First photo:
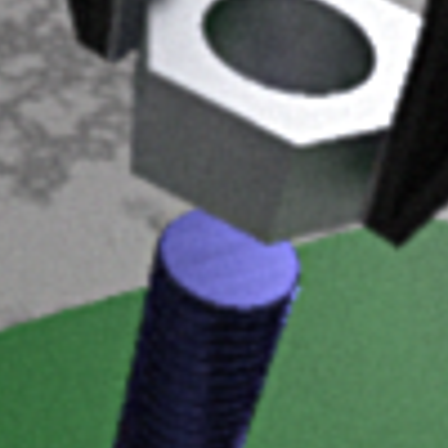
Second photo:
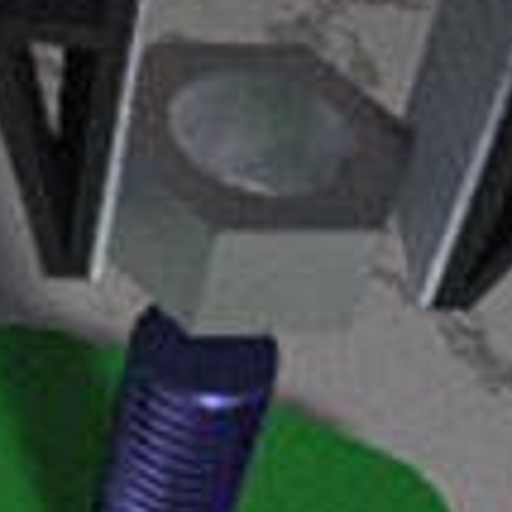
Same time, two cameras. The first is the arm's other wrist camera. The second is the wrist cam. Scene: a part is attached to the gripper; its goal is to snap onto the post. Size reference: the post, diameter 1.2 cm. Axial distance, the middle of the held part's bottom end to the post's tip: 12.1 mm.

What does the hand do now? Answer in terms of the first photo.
It's lined up and straight, so slide it straight on.
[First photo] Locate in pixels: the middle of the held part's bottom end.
(261, 144)
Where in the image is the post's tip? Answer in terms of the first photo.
(230, 255)
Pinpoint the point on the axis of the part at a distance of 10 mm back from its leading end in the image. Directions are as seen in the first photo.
(289, 41)
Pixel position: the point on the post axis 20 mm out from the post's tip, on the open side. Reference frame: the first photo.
(281, 65)
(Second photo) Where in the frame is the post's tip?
(207, 344)
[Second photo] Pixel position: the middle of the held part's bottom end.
(236, 236)
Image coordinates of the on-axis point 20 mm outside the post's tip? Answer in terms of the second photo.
(257, 154)
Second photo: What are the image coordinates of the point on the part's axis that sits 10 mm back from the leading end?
(262, 133)
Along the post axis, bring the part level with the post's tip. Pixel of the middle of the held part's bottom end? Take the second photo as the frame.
(207, 346)
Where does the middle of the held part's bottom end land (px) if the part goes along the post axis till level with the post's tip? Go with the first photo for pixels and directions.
(231, 254)
